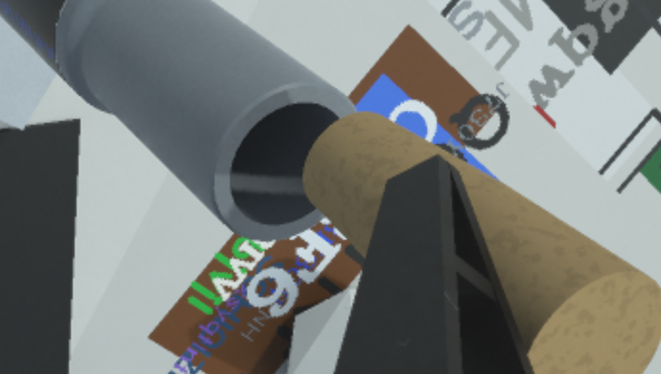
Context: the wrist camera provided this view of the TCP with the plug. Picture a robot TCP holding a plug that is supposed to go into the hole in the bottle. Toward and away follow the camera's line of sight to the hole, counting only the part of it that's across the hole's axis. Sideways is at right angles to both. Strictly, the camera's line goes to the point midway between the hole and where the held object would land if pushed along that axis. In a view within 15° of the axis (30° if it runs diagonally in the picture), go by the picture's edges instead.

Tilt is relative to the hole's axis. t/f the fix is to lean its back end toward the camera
true
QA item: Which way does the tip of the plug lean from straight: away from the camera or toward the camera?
The tip leans 2° toward the camera.
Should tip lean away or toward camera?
away
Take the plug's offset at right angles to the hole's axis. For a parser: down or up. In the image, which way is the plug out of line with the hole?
up
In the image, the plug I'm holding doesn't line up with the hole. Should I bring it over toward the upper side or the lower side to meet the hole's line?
lower
